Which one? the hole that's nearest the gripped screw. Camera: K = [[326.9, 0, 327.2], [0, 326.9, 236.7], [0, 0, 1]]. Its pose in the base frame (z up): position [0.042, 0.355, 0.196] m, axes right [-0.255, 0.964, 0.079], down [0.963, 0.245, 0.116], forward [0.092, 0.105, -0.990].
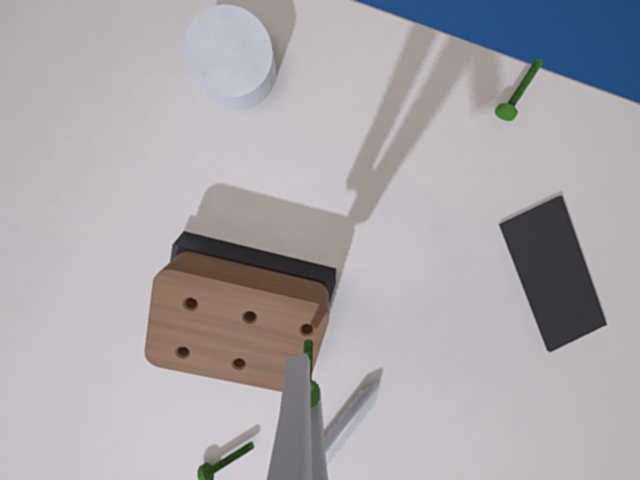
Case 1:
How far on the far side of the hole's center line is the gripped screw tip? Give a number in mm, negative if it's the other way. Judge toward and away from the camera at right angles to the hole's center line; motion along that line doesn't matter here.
3
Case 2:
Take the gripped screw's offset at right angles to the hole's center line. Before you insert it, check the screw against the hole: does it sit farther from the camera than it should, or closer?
Farther
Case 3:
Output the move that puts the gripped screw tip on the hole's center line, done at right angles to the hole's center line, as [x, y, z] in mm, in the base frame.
[-2.2, -1.6, 0.5]
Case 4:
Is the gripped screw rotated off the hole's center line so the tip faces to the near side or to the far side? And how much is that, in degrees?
Far side, 2 deg
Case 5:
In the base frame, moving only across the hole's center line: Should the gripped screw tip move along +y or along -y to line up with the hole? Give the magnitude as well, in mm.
-y, 2 mm
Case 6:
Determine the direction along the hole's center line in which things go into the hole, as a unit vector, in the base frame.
[-0.21, 0.00, -0.98]
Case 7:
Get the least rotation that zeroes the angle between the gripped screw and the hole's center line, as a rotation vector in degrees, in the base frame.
[-1, 2, 0]
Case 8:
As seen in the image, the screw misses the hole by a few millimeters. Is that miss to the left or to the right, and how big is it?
To the right, 1 mm
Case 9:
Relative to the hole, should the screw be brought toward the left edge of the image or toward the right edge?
It should be brought toward the left edge.
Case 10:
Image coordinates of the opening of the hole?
(306, 329)
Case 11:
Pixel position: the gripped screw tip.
(308, 343)
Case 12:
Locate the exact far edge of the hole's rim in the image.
(306, 335)
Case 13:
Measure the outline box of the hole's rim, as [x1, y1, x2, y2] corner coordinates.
[300, 324, 313, 335]
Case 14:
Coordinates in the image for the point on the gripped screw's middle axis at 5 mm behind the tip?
(308, 349)
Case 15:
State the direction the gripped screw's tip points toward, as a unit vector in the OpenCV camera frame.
[-0.02, -0.28, 0.96]
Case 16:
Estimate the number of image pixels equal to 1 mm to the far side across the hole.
1.7
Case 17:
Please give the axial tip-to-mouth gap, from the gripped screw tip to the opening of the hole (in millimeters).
7 mm
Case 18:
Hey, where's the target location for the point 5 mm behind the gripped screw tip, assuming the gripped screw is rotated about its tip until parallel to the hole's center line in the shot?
(308, 349)
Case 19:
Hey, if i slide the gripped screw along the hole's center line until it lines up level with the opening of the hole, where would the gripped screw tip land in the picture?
(308, 334)
